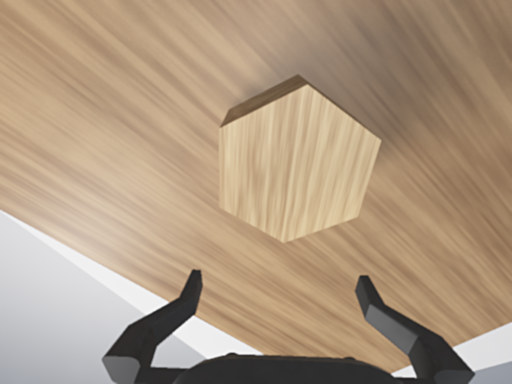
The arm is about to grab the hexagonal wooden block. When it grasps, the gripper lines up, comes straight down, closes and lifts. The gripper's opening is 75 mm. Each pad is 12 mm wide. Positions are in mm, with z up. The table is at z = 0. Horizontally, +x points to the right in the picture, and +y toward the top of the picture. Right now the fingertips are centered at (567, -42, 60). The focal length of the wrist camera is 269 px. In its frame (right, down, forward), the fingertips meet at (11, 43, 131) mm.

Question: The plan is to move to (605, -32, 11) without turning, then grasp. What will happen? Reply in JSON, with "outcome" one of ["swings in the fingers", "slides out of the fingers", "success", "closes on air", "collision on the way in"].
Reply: {"outcome": "collision on the way in"}

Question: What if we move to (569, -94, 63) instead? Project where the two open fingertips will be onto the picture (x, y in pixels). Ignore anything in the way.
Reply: (213, 347) and (344, 353)

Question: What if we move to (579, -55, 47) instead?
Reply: (231, 278) and (368, 282)

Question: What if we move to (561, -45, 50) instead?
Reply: (196, 268) and (339, 273)

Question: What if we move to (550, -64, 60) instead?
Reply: (175, 307) and (316, 312)

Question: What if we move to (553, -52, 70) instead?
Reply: (171, 309) and (330, 315)

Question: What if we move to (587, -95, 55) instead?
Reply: (245, 335) and (370, 339)

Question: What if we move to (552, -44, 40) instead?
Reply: (182, 253) and (317, 257)

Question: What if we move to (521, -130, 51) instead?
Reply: (151, 358) and (260, 362)
